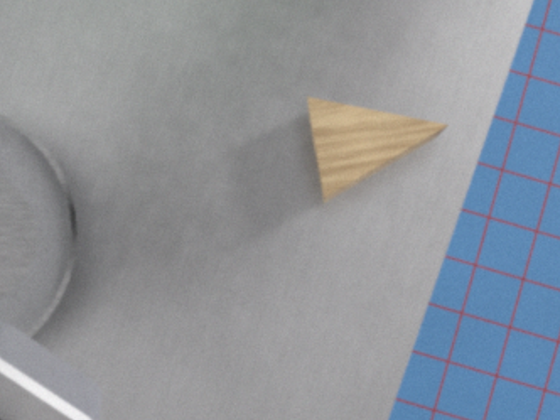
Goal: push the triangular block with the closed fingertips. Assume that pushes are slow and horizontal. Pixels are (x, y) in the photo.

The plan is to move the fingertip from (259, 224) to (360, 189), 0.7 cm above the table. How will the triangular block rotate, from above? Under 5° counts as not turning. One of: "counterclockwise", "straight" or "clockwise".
counterclockwise
